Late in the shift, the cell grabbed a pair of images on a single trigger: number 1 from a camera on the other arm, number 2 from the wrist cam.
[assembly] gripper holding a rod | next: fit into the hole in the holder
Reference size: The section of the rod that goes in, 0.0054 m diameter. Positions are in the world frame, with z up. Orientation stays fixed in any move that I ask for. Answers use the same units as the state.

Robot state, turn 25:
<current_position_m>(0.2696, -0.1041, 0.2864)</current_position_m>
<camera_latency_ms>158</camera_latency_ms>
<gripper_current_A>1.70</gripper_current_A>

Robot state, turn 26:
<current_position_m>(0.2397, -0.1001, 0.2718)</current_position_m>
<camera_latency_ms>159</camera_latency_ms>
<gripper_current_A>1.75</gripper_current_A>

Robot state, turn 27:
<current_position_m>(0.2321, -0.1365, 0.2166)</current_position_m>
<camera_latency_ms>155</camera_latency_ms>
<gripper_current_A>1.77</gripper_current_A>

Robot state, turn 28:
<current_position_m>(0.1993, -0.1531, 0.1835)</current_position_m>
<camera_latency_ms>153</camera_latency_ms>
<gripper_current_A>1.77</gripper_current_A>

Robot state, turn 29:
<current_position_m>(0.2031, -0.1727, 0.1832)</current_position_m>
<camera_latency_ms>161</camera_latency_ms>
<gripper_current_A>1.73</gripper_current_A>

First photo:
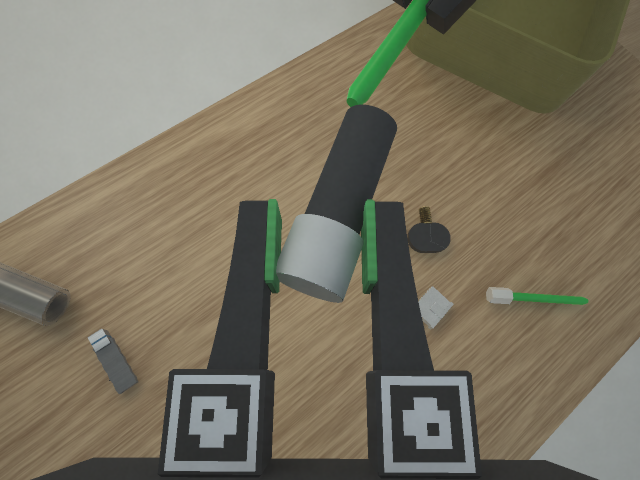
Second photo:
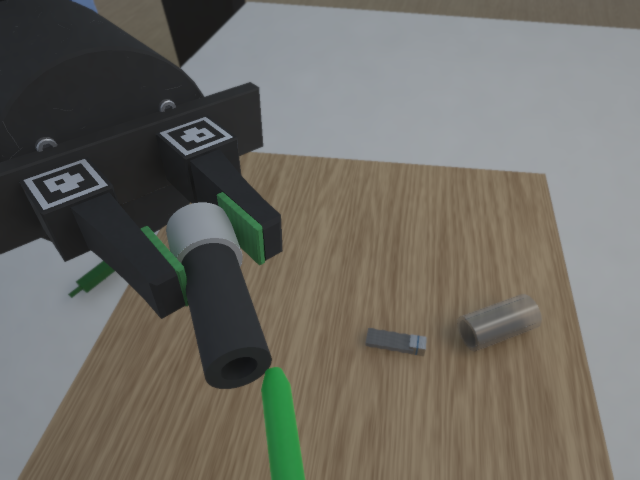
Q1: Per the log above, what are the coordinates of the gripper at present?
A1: (0.2031, -0.1727, 0.1832)
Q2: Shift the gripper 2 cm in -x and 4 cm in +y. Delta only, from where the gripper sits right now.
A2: (-0.0200, 0.0400, 0.0000)
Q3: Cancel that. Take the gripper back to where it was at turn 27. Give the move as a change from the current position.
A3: (0.0290, 0.0362, 0.0334)
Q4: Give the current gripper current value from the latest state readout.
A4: 1.73 A
